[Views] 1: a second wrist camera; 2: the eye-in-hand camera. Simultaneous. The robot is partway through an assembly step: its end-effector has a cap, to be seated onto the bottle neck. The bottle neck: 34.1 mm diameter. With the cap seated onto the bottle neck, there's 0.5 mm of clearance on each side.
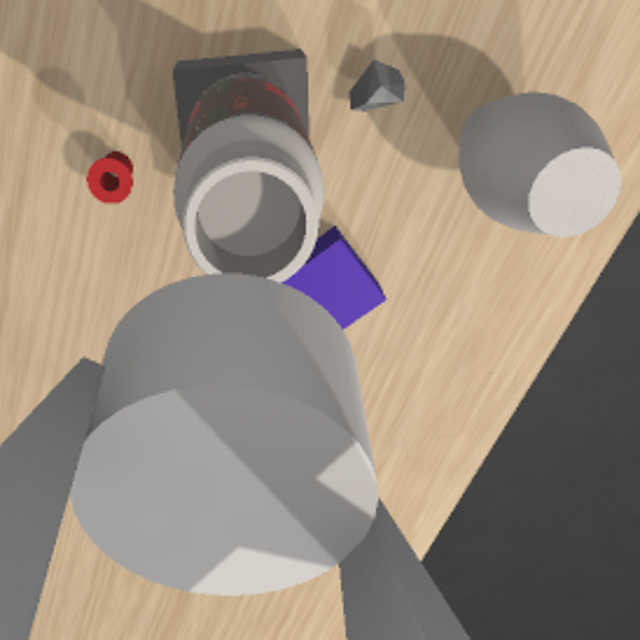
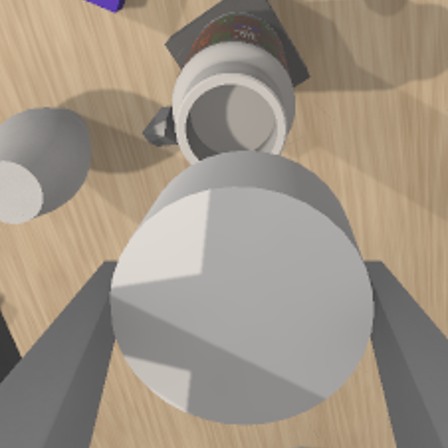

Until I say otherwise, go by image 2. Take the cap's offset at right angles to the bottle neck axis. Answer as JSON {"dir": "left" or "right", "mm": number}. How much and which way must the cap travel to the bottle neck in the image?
{"dir": "left", "mm": 5.3}

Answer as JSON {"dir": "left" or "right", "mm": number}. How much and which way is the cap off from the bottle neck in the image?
{"dir": "right", "mm": 5.3}

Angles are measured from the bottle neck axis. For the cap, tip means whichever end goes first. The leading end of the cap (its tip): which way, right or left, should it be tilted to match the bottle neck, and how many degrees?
Left, 3°

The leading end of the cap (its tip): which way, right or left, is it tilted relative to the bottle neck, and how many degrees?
Right, 3°

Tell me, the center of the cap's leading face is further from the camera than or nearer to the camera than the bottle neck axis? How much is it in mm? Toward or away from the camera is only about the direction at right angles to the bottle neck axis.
nearer, 0.9 mm

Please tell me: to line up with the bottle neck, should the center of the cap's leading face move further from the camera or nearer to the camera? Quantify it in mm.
further, 0.9 mm

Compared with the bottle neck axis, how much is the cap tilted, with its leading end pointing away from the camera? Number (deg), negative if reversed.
7

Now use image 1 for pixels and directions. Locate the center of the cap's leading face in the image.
[229, 383]

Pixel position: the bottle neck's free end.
[250, 227]

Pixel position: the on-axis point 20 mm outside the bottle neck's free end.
[252, 256]

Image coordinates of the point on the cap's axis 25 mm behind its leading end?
[223, 504]

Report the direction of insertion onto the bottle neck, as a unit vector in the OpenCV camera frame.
[0.01, -0.54, 0.84]

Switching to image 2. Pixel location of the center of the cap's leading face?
[247, 253]

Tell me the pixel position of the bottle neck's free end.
[231, 130]

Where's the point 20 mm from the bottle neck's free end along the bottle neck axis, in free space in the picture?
[229, 152]

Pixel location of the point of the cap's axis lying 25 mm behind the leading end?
[240, 314]

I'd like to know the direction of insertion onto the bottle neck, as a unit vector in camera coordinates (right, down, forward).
[0.01, -0.46, 0.89]

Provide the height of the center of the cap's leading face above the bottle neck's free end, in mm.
79.7 mm

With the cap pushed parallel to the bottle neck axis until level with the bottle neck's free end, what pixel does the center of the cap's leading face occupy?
[248, 128]

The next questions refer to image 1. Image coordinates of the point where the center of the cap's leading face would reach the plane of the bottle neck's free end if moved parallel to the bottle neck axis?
[230, 220]

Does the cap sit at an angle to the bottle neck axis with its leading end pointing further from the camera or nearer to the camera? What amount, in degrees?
nearer, 7°

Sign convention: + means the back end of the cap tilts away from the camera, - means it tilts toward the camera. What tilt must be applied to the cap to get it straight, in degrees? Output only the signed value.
-7
